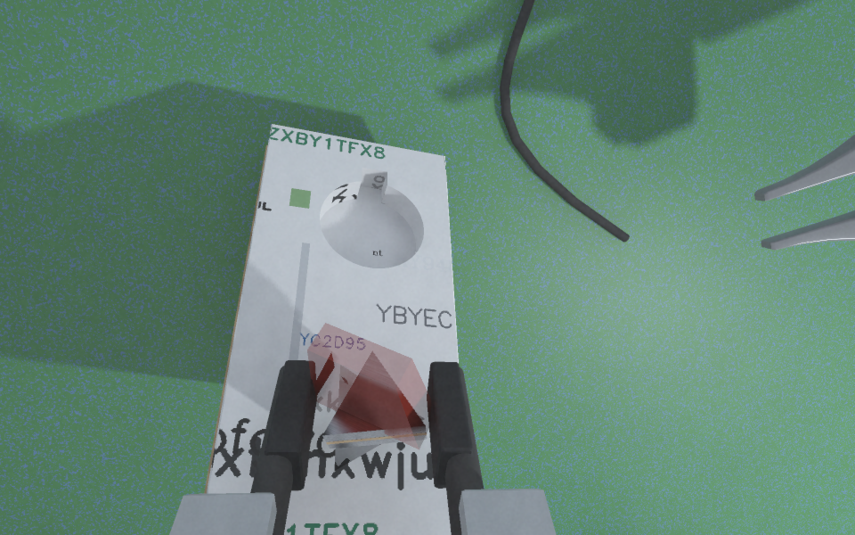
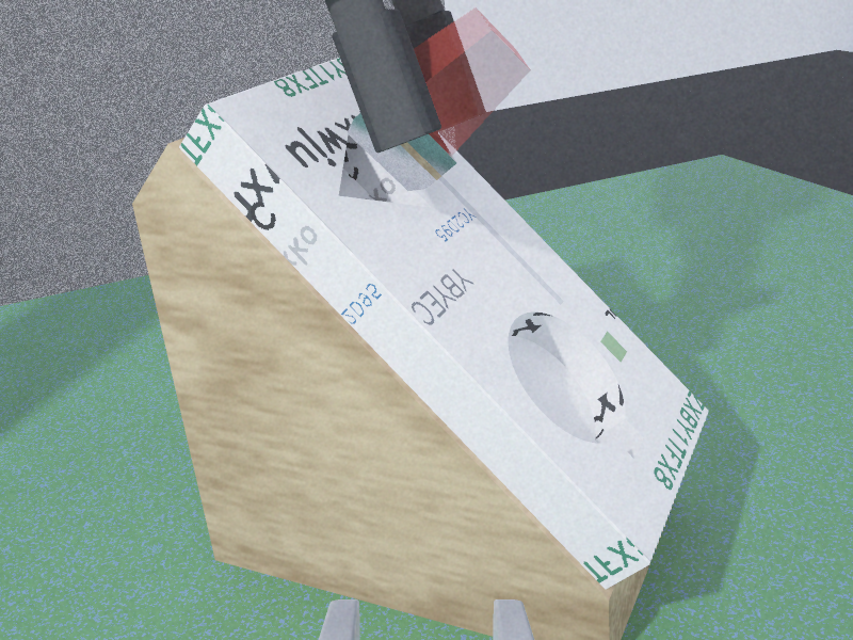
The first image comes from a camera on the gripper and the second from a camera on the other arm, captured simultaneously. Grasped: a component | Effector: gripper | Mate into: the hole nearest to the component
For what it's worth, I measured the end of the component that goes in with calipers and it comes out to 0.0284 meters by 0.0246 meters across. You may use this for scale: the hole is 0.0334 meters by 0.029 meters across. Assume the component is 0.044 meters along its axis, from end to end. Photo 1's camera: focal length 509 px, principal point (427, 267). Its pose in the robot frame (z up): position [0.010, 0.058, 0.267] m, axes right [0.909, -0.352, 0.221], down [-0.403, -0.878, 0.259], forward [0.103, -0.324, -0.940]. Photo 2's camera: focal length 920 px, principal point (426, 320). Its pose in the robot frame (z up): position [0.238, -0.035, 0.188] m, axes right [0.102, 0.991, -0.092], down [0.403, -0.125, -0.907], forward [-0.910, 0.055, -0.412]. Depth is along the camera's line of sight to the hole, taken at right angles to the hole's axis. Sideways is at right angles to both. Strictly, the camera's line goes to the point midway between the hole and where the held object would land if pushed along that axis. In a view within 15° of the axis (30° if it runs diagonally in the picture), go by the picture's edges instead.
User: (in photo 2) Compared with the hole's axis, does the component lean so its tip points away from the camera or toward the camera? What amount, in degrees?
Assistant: 17° toward
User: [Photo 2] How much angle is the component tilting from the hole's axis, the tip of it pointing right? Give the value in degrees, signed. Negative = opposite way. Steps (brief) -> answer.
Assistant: Tip at (375, 150)
30 mm back along its center line: (461, 77)
If it were straight, that would be at (440, 69)
The difference has a component of 20.6 px right
At about 3.99 px/mm, that's 20.6 / 3.99 = 5.2 mm
Its tail end leans asin(5.2 / 30) = 10° that way, so its tip points left
So: -10
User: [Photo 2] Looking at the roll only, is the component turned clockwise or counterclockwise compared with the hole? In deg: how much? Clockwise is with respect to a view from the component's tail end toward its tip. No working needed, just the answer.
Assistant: 28° clockwise
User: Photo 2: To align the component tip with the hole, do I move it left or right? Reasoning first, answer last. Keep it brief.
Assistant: Tip at (375, 150), hole at (374, 174)
Gap along the axis ≈ 7.2 mm
Pushed straight in, it lands at (361, 168)
Its miss has a component of 14.0 px left
Scale that way ≈ 3.69 px/mm
Offset = 14.0 / 3.69 = 3.8 mm
So: Right
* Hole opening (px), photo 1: (367, 416)
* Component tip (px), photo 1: (379, 421)
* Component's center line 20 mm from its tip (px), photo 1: (371, 395)
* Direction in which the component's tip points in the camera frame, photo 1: [0.03, 0.60, 0.80]
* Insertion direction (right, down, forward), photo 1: [-0.28, 0.50, 0.82]
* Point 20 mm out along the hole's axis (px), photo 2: (415, 124)
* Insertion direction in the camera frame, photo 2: [-0.57, 0.56, 0.60]
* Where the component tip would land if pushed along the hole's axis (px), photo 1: (374, 427)
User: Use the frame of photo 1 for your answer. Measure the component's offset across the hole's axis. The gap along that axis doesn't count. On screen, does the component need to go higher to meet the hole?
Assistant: Yes
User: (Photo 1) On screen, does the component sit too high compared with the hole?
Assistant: No
